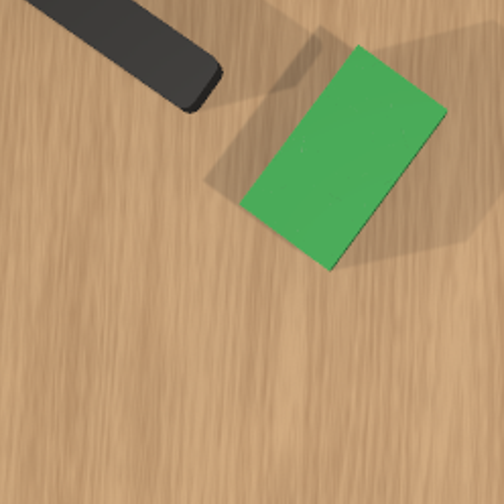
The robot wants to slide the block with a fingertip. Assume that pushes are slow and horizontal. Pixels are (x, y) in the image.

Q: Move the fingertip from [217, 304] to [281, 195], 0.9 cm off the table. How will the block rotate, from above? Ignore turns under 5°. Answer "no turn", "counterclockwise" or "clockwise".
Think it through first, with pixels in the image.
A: In the image, it goes mostly up.
The center of mass is at [344, 159].
The push's line passes left of the center of mass.
Pushing up, left of the center of mass, turns it clockwise.
Answer: clockwise
